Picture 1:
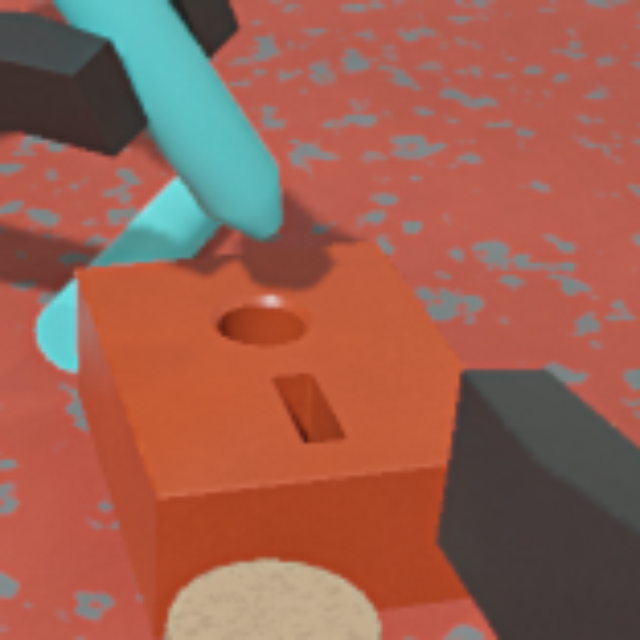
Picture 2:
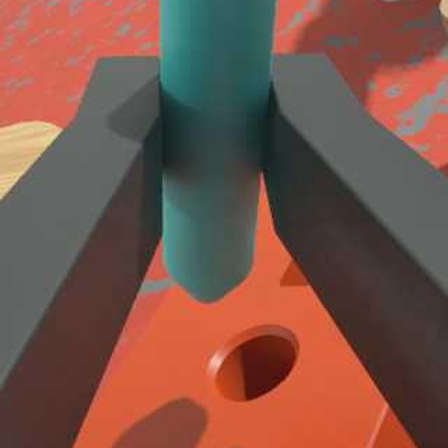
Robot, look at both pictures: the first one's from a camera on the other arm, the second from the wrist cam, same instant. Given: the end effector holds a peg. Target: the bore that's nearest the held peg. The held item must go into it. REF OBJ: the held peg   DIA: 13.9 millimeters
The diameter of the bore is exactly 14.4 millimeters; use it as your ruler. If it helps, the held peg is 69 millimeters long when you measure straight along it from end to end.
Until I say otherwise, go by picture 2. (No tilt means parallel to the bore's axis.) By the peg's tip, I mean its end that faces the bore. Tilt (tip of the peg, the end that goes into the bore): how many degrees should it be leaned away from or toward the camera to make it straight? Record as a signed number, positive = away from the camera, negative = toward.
-26.4°
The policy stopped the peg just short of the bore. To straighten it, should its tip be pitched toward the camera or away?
Its tip should be pitched toward the camera.
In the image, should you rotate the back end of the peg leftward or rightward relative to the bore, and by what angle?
Leftward, 18.5°
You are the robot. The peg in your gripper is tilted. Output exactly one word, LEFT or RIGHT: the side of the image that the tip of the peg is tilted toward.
LEFT
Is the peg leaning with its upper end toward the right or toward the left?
Its upper end is leaning toward the right.
